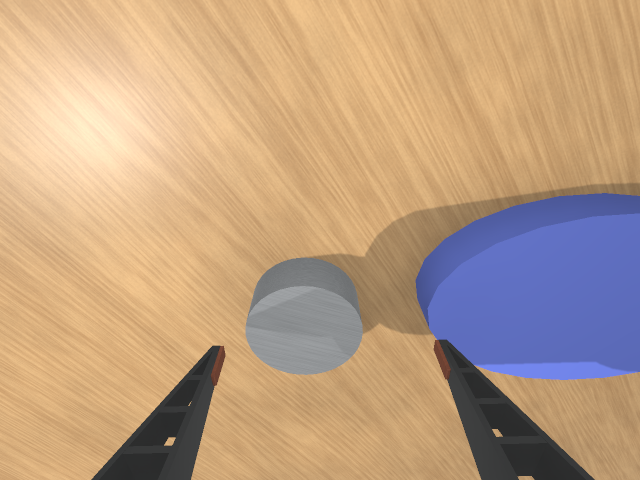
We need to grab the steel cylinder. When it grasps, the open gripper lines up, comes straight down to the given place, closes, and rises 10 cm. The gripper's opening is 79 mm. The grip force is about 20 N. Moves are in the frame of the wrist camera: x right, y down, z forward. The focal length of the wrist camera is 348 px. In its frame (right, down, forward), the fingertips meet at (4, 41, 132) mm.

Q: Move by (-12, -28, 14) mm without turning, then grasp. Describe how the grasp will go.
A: A finger catches its edge, and pushes it aside.

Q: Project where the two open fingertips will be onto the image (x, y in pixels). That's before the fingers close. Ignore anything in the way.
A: (206, 271) and (395, 266)
